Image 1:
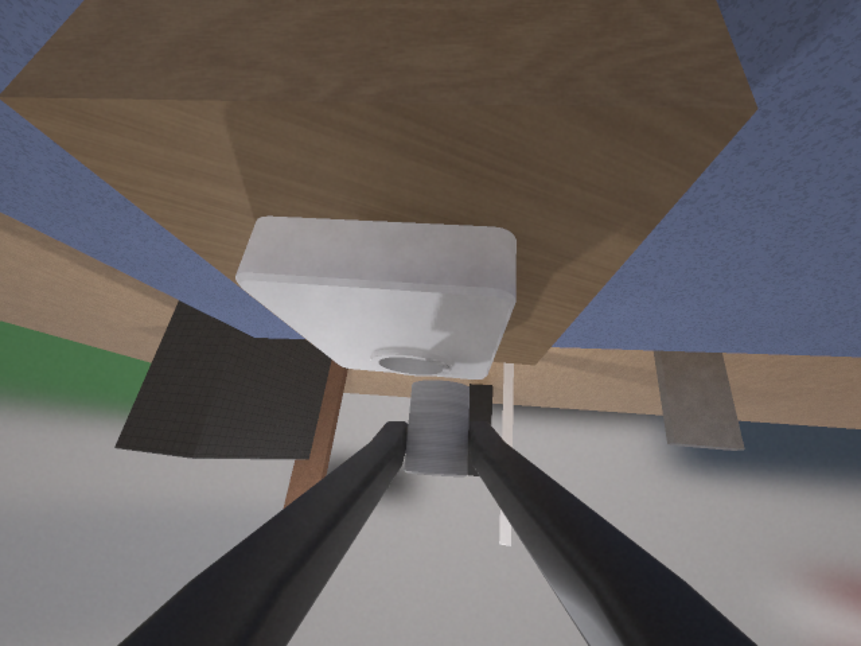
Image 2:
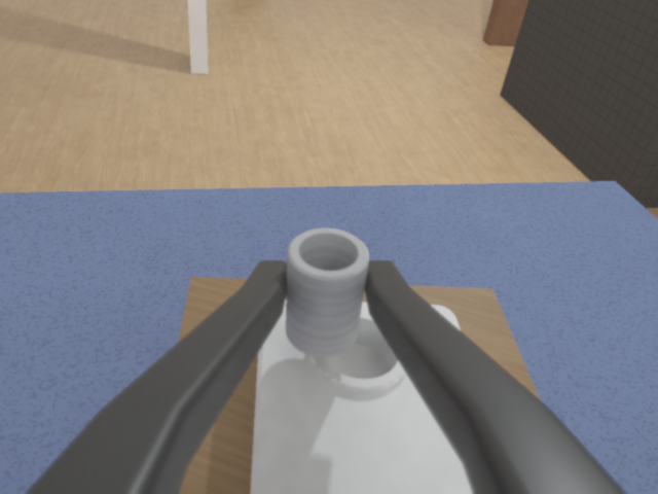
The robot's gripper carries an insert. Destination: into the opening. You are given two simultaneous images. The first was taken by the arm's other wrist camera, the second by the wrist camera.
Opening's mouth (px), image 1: (410, 366)
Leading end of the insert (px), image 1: (440, 386)
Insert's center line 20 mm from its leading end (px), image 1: (437, 441)
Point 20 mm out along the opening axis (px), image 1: (403, 418)
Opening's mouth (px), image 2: (359, 346)
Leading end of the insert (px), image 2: (321, 329)
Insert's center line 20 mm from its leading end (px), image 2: (326, 280)
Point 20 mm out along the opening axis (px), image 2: (368, 300)
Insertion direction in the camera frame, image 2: [-0.10, 0.79, 0.61]
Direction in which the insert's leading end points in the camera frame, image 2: [-0.07, 0.78, 0.62]
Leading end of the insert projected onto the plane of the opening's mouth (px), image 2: (319, 344)
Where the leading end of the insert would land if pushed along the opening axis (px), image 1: (442, 369)
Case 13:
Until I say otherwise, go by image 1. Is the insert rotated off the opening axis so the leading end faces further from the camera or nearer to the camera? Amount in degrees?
0.9° further
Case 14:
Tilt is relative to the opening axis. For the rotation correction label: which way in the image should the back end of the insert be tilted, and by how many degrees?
Left, 1.9°
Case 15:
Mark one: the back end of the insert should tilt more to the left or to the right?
left
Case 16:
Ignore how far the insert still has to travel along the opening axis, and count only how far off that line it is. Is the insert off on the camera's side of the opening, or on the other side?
the camera's side
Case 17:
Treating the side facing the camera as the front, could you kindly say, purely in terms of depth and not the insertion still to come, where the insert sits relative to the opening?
In front of it
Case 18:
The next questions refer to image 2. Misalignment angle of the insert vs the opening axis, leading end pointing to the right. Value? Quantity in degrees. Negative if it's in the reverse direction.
1.8
